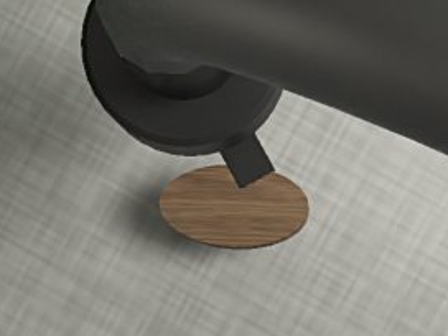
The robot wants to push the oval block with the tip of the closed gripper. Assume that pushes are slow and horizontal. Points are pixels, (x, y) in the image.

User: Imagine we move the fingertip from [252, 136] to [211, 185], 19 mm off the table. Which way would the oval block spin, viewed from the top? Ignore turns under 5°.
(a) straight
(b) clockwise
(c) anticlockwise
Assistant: c
